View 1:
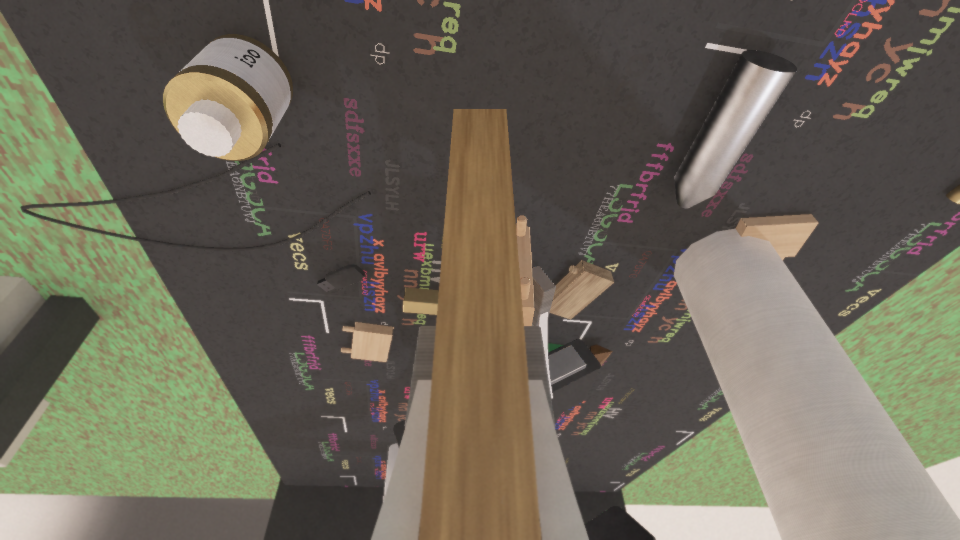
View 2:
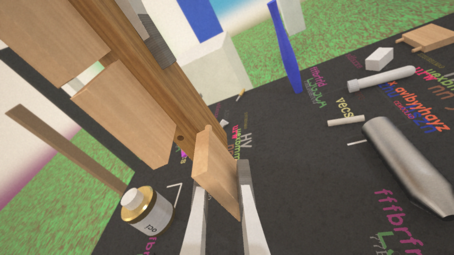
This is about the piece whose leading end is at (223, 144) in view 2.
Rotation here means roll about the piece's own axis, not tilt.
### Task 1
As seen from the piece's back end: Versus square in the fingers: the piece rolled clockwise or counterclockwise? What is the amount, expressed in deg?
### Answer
Counterclockwise, 30°
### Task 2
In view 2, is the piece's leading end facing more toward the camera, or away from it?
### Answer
Away
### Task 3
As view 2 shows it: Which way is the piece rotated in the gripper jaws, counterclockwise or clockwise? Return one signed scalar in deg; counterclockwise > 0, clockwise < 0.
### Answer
30
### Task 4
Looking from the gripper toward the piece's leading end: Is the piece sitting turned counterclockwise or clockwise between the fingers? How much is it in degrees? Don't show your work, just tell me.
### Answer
Counterclockwise, 30°
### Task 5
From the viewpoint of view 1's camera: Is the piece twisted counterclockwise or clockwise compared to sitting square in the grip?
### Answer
Clockwise
